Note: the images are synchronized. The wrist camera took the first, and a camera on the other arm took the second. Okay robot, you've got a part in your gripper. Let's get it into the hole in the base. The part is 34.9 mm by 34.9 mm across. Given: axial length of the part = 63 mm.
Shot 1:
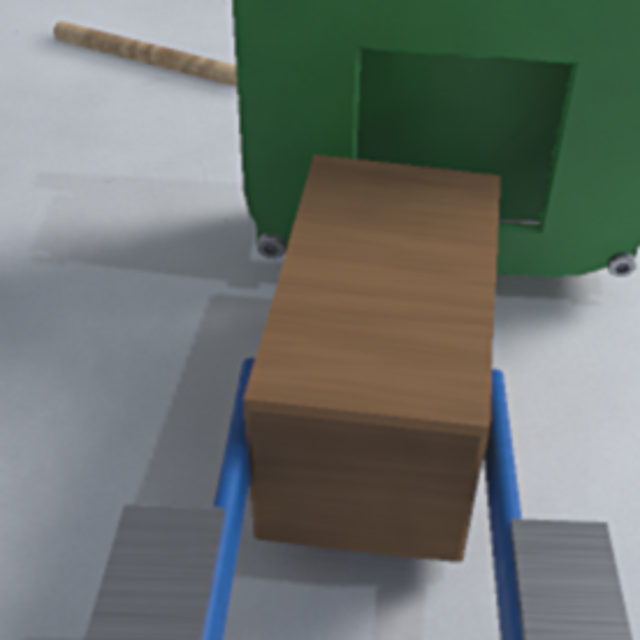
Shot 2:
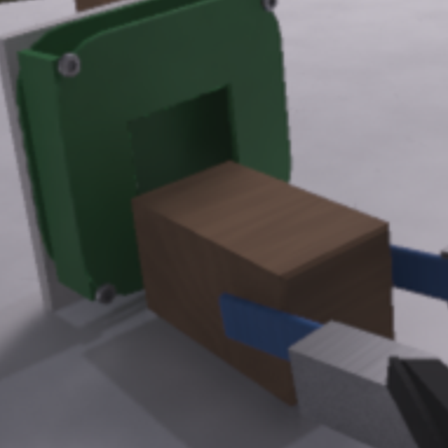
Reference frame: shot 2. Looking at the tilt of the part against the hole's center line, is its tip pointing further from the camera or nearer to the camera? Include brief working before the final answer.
If it were straight, the part would be seen about 45° from end-on
It's seen about 41° from end-on
Its tail end leans 45 - 41 = 4° nearer to the camera, so its tip points further from the camera
Answer: further
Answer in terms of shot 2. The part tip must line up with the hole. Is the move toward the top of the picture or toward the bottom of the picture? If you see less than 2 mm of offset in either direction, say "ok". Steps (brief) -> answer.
Tip at (186, 232), hole at (189, 164)
Gap along the axis ≈ 7.1 mm
Pushed straight in, it lands at (171, 226)
Its miss has a component of 63.7 px toward the bottom of the picture
Scale that way ≈ 3.34 px/mm
Offset = 63.7 / 3.34 = 19.1 mm
Answer: up
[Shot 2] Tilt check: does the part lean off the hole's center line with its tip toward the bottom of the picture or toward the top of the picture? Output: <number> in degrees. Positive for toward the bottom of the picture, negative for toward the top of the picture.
-3
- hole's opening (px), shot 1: (456, 147)
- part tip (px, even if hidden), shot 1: (401, 234)
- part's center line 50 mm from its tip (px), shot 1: (371, 425)
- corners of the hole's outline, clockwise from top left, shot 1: (360, 51), (573, 65), (539, 229), (354, 219)
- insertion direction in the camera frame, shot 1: [-0.01, -0.69, 0.73]
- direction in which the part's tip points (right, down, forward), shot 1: [0.08, -0.67, 0.73]
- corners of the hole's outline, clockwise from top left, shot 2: (130, 123), (229, 85), (241, 200), (147, 246)
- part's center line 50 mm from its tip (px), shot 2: (305, 294)
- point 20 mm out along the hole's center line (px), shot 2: (235, 180)
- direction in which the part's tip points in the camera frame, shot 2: [-0.54, -0.20, 0.82]
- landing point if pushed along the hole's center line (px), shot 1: (402, 211)
